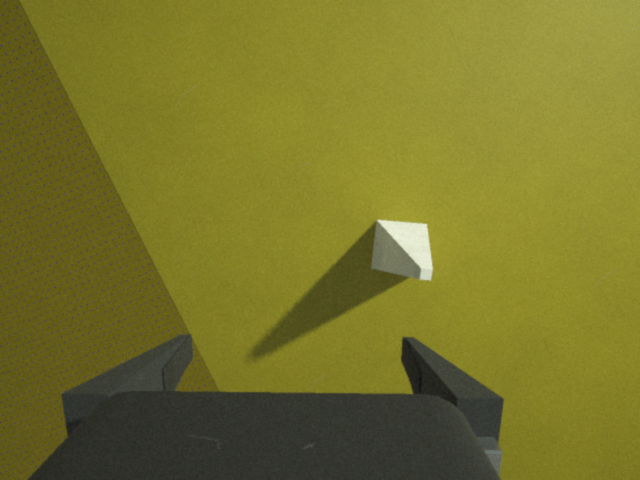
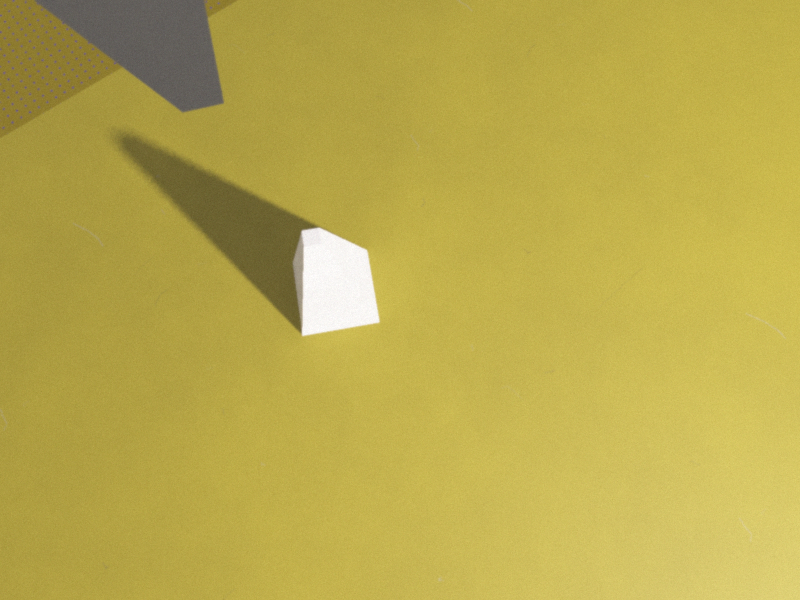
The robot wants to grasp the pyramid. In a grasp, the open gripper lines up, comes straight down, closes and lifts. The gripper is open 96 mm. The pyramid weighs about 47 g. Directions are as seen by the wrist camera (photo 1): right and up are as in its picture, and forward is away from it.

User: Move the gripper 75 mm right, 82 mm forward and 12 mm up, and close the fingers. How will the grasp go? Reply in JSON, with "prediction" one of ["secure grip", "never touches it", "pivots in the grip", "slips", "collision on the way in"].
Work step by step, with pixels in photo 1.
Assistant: Open fingertips: (343, 292) and (482, 294)
Their height above the table: 54 mm
Way in: clear.
Between the pads: nothing. They close 6 mm to the side of it.
Answer: {"prediction": "never touches it"}
